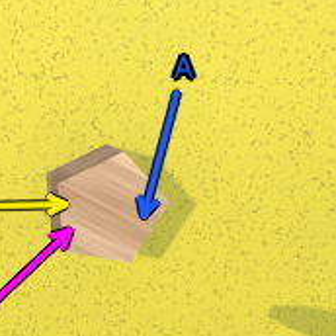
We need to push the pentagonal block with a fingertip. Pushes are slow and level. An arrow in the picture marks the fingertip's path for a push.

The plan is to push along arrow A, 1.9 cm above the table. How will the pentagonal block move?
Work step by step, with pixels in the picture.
The push goes from (176, 92) to (143, 215).
In the picture, it goes mostly down.
The center of mass is at (100, 204). Projected to the push's height, it's at (106, 208).
The push's line passes right of the center of mass.
Pushing down, right of the center of mass, turns it clockwise.
Answer: It slides, and turns clockwise by about 30° (seen from above).
